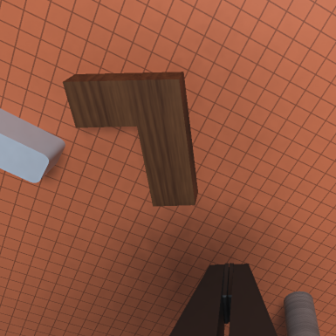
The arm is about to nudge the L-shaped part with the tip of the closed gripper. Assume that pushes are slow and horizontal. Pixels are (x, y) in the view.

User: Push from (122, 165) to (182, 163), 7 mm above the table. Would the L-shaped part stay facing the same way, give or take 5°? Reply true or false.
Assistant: false

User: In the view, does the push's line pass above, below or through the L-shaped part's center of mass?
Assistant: Below it

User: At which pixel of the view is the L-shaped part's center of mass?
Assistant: (150, 131)

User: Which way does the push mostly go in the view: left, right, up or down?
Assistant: right
